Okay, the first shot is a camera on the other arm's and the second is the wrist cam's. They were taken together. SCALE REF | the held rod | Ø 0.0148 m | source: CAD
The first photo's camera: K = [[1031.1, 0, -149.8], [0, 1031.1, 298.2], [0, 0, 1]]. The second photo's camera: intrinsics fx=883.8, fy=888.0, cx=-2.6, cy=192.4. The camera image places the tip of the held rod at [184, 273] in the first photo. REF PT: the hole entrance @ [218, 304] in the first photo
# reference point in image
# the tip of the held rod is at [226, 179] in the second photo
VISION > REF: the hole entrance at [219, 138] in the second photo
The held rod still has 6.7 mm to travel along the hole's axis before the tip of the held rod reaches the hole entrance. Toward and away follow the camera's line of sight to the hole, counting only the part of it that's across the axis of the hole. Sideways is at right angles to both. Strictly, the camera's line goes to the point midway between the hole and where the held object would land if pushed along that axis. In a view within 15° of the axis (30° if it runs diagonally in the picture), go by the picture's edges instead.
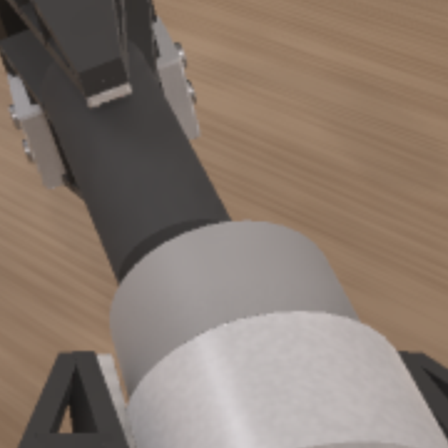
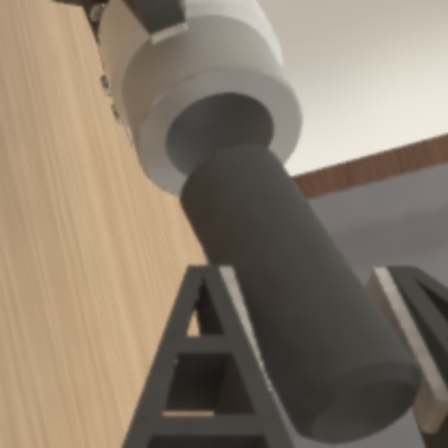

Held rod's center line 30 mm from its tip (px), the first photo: [108, 112]
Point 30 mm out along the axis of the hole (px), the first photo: [157, 154]
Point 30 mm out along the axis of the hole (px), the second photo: [278, 287]
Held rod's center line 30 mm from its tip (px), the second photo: [327, 351]
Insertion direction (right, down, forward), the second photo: [-0.04, -0.63, 0.77]
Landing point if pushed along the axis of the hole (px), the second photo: [215, 150]
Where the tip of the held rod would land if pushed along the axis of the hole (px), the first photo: [198, 311]
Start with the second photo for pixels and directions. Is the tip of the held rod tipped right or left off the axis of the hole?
Left
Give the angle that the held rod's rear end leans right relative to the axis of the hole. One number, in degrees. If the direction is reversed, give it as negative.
7
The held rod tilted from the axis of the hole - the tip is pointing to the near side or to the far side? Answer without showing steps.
Near side
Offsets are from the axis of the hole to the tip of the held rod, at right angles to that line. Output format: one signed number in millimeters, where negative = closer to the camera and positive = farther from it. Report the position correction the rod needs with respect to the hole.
-1.9
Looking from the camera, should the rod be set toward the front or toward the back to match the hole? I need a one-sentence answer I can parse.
It should be set toward the front.
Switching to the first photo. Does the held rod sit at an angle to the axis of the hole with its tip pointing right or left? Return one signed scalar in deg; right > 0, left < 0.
3
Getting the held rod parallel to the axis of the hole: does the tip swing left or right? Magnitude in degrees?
Left, 3°
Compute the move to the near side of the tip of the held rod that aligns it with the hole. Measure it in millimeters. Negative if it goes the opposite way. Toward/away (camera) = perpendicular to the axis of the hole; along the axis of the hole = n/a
0.0
